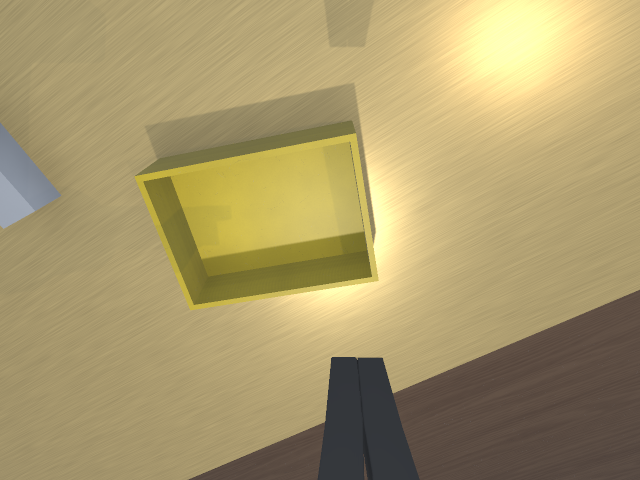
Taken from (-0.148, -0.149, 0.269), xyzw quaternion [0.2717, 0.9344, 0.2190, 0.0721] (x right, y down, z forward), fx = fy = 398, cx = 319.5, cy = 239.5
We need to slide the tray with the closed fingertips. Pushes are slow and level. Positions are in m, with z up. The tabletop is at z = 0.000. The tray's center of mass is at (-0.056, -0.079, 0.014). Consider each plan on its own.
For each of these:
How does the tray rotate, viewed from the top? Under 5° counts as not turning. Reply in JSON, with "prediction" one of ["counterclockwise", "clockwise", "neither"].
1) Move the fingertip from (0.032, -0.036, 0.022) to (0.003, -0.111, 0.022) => {"prediction": "clockwise"}
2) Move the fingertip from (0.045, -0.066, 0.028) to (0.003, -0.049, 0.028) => {"prediction": "counterclockwise"}
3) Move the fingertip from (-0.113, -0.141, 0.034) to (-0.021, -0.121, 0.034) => {"prediction": "counterclockwise"}
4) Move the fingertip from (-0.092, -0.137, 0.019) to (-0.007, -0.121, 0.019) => {"prediction": "counterclockwise"}
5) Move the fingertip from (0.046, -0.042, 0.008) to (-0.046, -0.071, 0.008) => {"prediction": "clockwise"}
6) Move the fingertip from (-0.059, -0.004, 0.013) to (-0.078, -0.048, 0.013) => {"prediction": "counterclockwise"}
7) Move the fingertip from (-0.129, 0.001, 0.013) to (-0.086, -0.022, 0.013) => {"prediction": "clockwise"}
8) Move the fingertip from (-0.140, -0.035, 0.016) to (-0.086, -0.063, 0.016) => {"prediction": "neither"}
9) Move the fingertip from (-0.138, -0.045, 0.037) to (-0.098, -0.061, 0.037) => {"prediction": "neither"}
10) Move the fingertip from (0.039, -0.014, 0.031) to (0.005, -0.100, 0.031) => {"prediction": "clockwise"}
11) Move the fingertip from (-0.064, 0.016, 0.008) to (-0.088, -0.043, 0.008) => {"prediction": "counterclockwise"}
